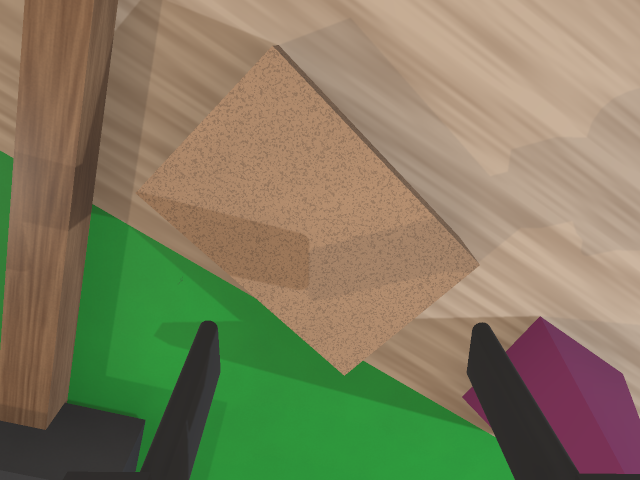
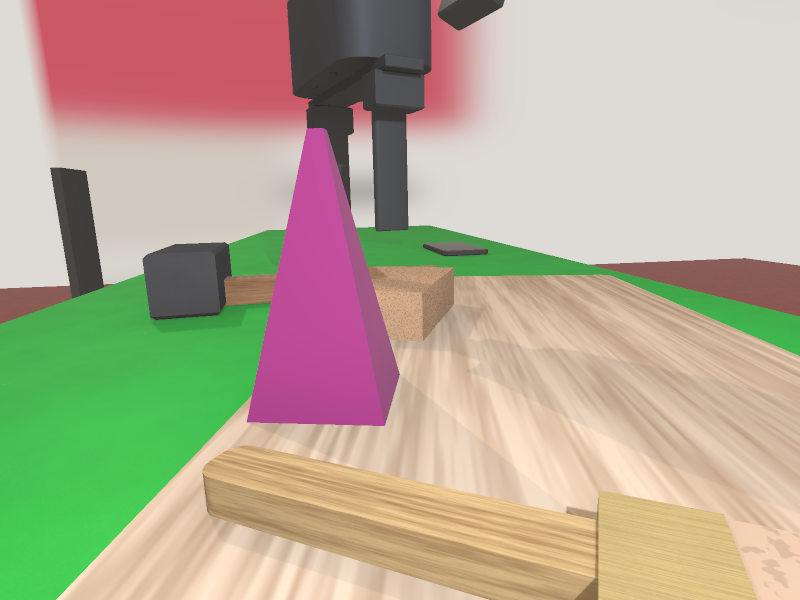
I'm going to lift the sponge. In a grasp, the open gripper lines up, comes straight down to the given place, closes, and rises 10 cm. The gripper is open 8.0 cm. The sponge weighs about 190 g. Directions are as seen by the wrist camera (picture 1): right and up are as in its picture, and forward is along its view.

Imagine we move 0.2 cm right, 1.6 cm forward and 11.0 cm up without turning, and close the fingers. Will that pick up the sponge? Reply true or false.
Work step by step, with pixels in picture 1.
Open fingertips: (235, 25) and (462, 28)
Their height above the table: 1.3 cm
Way in: clear.
The fingers overlap it by 1.7 cm from their tips.
They only catch its edge, so the first finger pushes it aside.
Answer: false

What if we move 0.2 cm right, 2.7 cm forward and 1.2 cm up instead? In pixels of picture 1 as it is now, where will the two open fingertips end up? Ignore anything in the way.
(240, 299) and (454, 301)
